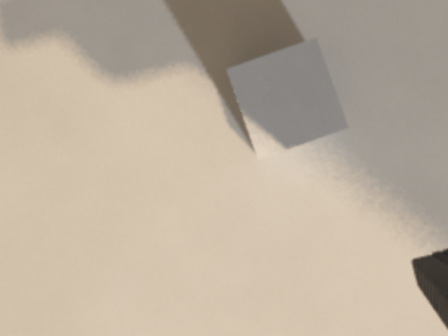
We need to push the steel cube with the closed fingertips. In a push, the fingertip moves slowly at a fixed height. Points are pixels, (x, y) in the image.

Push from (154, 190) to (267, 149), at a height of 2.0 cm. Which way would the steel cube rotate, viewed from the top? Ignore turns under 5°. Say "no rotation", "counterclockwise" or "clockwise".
counterclockwise

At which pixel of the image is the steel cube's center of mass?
(284, 98)

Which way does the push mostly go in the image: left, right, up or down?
right
